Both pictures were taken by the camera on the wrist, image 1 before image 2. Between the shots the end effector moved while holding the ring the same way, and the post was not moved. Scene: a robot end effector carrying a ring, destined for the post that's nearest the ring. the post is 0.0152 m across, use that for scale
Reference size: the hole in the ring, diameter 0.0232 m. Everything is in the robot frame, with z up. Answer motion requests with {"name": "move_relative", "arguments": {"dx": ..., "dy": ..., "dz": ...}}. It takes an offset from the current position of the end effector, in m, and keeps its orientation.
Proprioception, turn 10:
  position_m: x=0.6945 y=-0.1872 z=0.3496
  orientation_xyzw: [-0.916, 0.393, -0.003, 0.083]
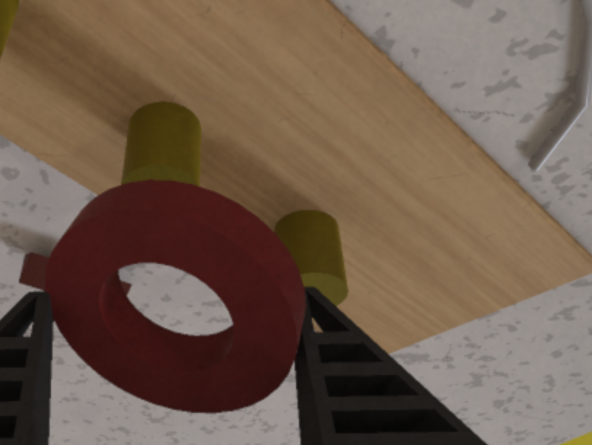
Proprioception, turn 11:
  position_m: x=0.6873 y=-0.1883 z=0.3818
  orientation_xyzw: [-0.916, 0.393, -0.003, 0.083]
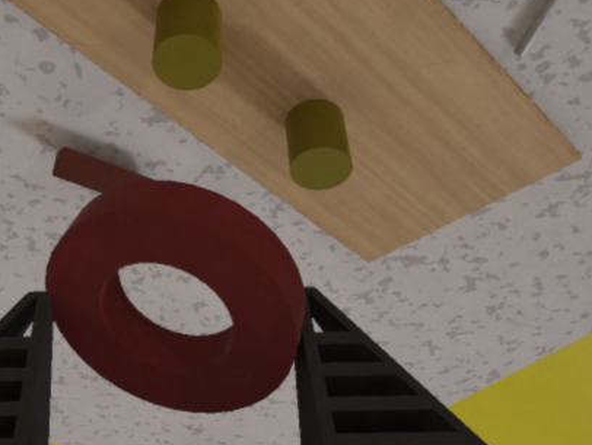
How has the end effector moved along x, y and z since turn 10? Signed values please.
x=-0.0072 y=-0.0011 z=0.0322
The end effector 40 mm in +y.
{"name": "move_relative", "arguments": {"dx": 0.0000, "dy": 0.0400, "dz": 0.0000}}
